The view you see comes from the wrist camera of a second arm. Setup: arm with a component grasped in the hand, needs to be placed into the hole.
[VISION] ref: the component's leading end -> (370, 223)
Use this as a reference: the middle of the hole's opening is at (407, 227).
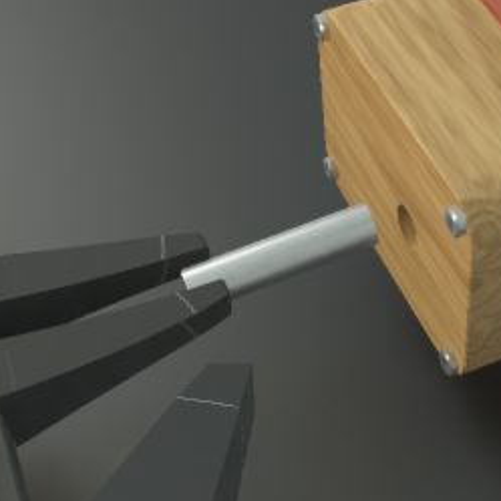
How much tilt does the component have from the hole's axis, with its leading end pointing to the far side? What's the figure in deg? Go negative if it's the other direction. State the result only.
-6
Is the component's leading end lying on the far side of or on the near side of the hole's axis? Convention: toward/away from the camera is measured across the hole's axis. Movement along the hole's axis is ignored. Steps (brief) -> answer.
Leading end at (370, 223), hole at (407, 227)
Gap along the axis ≈ 6.7 mm
Pushed straight in, it lands at (398, 213)
Its miss has a component of 4.3 px to the far side
Scale that way ≈ 1.32 px/mm
Offset = 4.3 / 1.32 = 3.3 mm
Answer: Far side
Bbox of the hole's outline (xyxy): [397, 204, 417, 249]
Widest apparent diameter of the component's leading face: 44 px
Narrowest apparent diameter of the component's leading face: 7 px
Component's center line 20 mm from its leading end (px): (284, 255)
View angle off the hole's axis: 73°
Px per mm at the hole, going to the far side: 1.3
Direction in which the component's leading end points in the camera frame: [0.92, -0.34, 0.20]
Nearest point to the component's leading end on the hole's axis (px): (379, 236)
